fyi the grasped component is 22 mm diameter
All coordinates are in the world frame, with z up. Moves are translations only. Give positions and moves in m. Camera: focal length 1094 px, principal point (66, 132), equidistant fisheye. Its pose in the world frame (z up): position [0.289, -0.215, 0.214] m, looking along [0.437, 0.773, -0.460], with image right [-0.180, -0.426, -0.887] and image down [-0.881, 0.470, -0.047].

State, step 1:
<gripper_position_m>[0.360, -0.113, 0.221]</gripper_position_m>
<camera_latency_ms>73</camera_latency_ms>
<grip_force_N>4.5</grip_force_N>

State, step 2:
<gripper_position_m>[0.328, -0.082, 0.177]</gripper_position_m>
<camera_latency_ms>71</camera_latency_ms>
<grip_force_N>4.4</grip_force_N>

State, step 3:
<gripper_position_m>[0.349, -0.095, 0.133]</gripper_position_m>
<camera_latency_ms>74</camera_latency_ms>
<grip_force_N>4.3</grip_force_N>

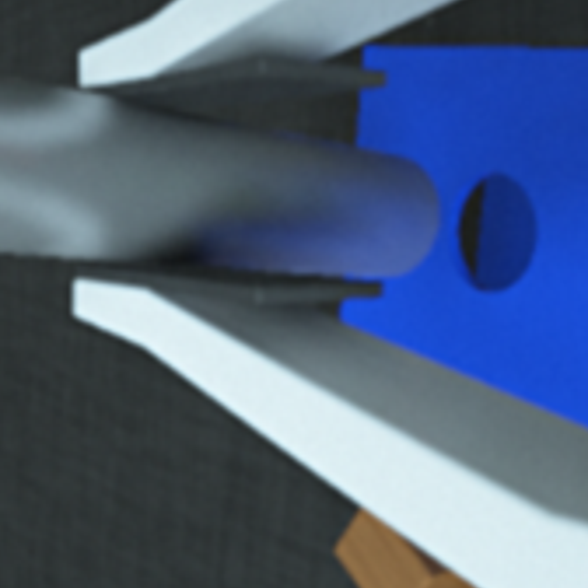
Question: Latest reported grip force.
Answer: 4.3 N

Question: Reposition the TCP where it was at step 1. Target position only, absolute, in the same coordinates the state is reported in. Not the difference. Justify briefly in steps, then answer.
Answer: Now at [0.349, -0.095, 0.133]
Move by [0.011, -0.018, 0.088]
x: 0.349 + 0.011 = 0.360
y: -0.095 - 0.018 = -0.113
z: 0.133 + 0.088 = 0.221
Final answer: [0.360, -0.113, 0.221]

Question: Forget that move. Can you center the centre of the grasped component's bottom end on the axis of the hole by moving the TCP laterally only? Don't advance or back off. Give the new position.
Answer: [0.345, -0.095, 0.133]
